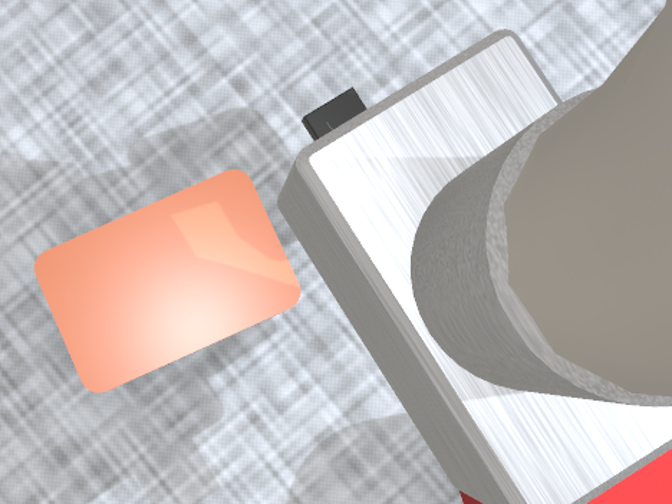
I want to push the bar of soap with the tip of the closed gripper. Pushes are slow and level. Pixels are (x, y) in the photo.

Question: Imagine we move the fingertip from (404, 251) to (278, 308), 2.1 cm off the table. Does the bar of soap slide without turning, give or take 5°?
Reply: No.
